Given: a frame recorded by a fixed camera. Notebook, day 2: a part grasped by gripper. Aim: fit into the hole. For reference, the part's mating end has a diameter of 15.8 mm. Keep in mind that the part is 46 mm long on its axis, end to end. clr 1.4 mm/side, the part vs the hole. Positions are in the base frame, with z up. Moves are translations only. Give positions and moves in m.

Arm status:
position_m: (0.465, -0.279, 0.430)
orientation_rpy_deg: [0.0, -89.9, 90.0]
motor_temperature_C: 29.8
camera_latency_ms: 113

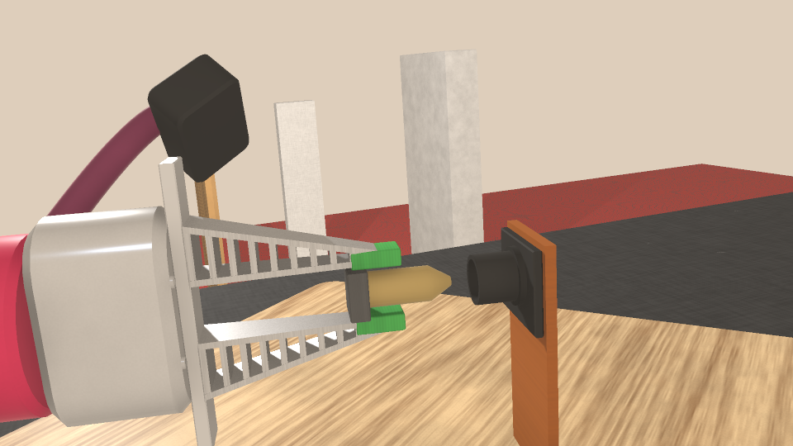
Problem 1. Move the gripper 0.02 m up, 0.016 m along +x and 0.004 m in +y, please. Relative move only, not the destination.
(0.016, 0.004, 0.020)
